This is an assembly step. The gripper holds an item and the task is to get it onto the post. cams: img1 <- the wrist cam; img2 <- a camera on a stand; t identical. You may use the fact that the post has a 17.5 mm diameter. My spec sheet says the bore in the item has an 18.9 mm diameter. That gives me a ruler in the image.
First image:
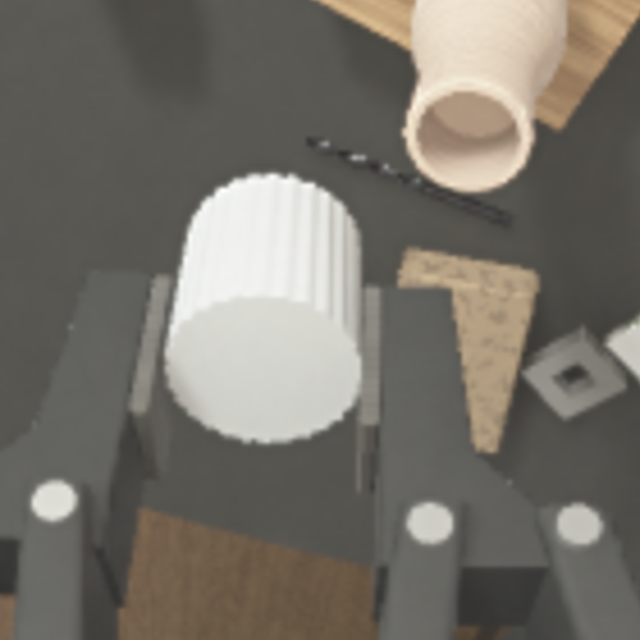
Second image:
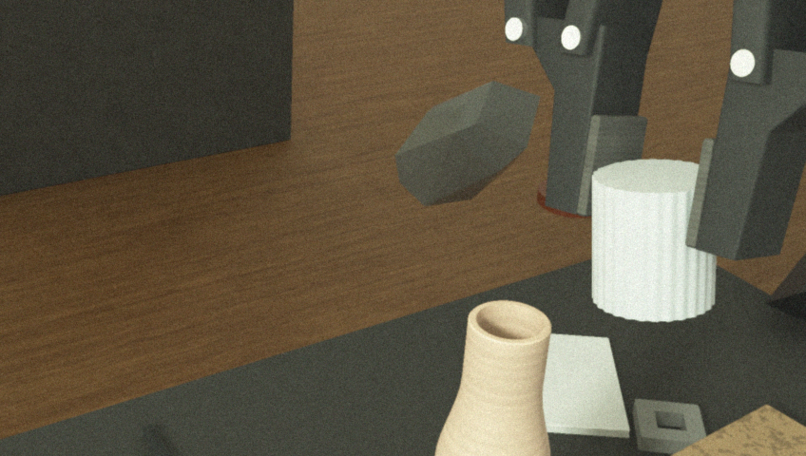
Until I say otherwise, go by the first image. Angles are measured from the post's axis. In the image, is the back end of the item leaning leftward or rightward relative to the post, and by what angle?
Rightward, 10.7°
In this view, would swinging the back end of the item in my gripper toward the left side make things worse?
No
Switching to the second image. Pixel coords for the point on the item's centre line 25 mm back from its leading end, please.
[654, 176]
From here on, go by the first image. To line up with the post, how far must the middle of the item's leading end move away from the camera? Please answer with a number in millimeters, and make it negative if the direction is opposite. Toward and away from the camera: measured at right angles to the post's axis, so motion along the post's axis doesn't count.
-18.7
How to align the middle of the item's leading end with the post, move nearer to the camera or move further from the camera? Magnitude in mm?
Nearer, 18.7 mm
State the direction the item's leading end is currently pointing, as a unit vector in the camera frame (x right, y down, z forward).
[-0.04, -0.54, 0.84]
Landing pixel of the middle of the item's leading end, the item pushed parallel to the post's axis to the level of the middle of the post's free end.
[294, 200]
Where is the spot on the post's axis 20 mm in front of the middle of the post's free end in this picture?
[453, 216]
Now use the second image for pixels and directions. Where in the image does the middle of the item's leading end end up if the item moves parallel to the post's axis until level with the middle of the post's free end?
[642, 351]
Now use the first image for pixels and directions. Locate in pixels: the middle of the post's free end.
[468, 138]
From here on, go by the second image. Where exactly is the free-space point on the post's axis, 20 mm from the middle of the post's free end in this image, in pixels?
[520, 236]
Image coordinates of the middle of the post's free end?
[509, 321]
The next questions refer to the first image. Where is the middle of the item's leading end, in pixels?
[274, 248]
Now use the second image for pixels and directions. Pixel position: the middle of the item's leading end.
[652, 298]
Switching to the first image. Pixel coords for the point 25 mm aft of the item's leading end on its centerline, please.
[263, 371]
